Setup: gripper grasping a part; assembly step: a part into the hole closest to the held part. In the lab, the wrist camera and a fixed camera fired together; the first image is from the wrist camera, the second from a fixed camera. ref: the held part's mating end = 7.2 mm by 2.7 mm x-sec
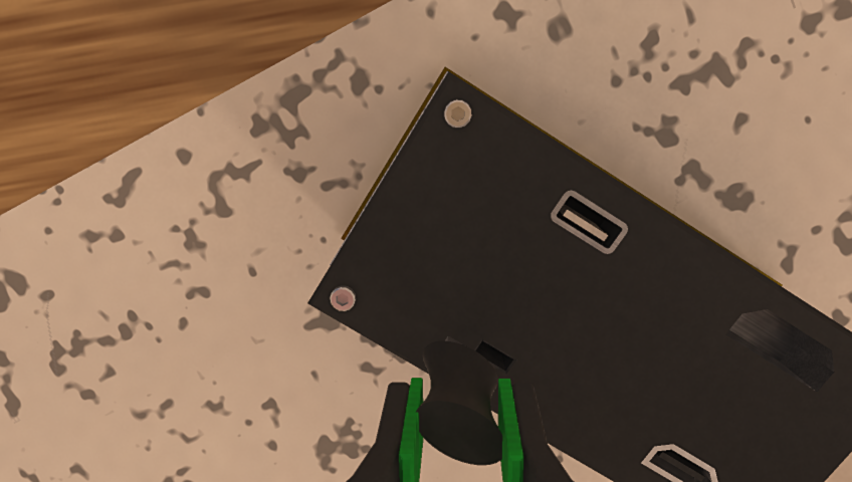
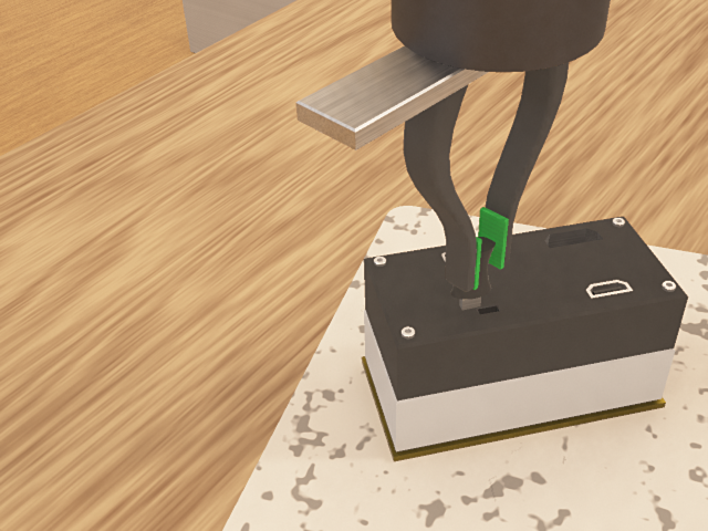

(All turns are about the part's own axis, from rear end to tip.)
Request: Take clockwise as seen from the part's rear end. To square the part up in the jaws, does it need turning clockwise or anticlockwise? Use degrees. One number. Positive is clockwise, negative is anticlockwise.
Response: -31
